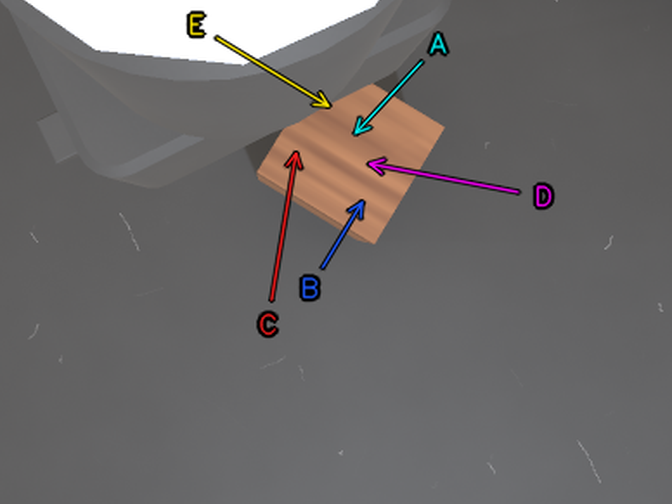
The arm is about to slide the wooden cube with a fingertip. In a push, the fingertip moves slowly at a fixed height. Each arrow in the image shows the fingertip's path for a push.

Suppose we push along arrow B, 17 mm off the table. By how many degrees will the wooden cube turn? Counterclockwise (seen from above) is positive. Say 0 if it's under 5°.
21
